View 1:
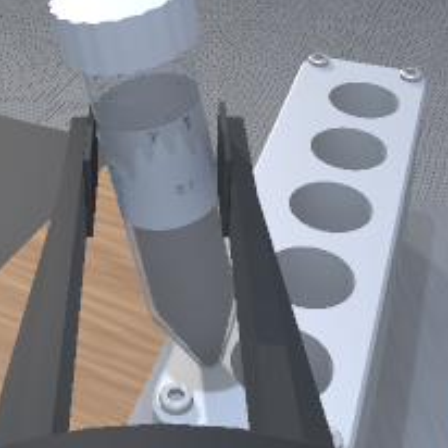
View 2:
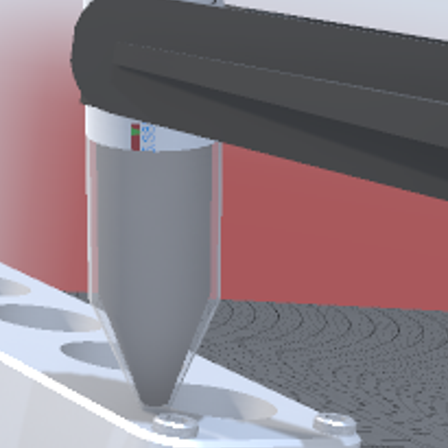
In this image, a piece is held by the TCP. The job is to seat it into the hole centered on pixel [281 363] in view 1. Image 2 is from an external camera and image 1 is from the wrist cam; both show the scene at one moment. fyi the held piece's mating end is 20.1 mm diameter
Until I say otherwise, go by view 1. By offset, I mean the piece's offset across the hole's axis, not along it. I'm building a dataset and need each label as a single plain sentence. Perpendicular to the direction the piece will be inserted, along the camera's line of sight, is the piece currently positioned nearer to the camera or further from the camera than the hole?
It is positioned nearer to the camera.
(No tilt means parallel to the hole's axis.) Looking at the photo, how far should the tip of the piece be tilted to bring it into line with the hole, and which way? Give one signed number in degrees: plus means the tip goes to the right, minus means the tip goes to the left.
-12°
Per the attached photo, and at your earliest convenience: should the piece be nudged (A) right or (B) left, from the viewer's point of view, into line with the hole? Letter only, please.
A
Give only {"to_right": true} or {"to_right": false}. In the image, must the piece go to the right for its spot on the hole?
{"to_right": true}
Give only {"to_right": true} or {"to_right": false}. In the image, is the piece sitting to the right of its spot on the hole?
{"to_right": false}
